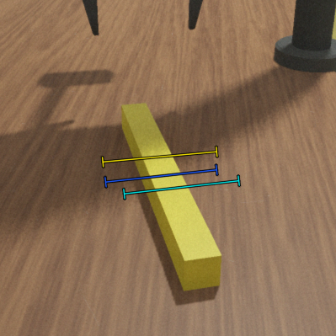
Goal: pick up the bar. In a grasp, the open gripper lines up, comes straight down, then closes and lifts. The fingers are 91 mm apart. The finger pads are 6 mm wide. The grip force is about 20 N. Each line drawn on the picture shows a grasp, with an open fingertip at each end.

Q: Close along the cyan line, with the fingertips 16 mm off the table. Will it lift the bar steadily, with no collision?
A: Yes
